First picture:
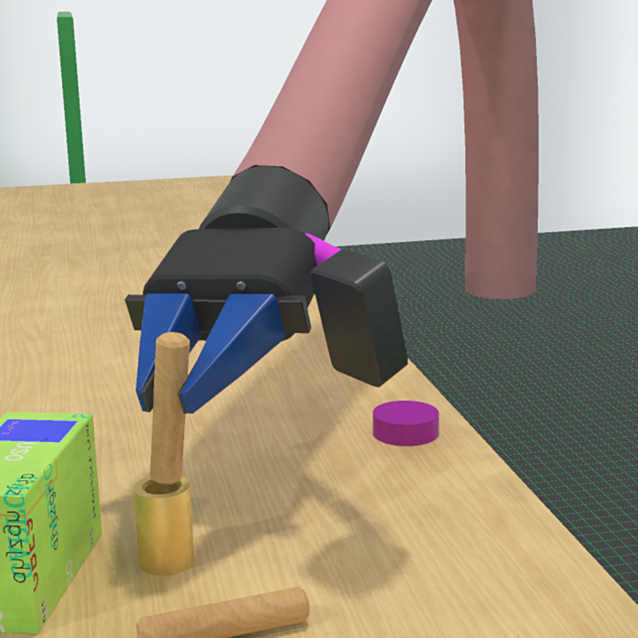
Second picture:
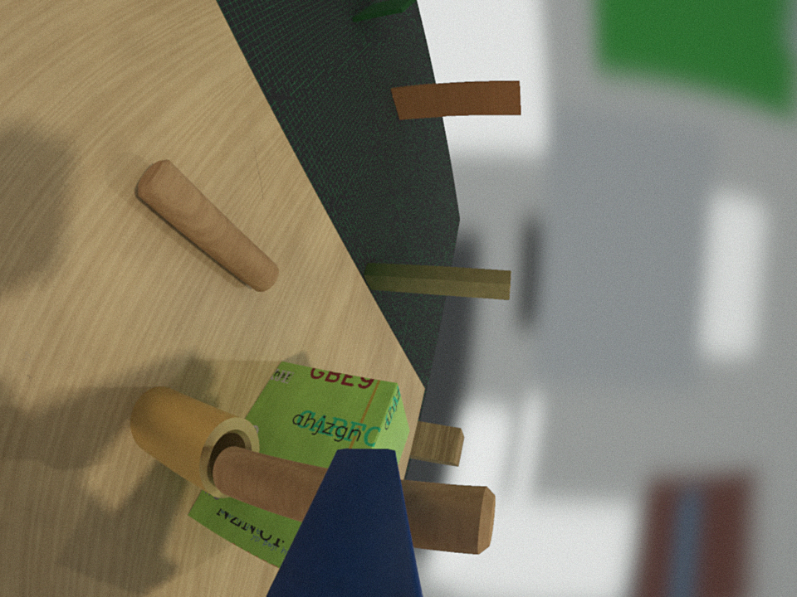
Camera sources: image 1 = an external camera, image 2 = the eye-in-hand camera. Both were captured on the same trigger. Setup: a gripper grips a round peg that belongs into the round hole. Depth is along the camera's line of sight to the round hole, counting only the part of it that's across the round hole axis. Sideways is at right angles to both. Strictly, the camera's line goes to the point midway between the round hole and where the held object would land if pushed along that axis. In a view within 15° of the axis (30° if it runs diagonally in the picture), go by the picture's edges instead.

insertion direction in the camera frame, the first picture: [0.02, 0.96, 0.29]
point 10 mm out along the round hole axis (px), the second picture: (254, 469)

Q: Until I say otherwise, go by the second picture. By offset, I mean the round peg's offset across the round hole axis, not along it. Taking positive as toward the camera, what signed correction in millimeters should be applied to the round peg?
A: -1.8 mm

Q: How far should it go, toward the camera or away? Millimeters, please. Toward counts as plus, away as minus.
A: -1.8 mm
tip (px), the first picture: (165, 479)
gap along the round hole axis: 1.9 mm
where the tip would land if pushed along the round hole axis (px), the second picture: (223, 467)
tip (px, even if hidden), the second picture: (228, 469)

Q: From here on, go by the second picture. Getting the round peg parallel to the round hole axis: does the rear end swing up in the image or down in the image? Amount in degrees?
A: down, 5°

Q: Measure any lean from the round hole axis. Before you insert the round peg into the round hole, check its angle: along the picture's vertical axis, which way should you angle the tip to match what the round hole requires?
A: Up
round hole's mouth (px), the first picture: (161, 485)
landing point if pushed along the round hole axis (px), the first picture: (166, 482)
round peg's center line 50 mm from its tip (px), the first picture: (170, 388)
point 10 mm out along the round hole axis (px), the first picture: (160, 467)
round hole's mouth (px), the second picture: (231, 458)

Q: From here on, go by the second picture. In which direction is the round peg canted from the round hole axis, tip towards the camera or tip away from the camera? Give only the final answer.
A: away

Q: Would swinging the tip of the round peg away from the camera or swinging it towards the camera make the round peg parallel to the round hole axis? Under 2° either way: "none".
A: towards
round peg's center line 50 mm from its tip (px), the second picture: (376, 508)
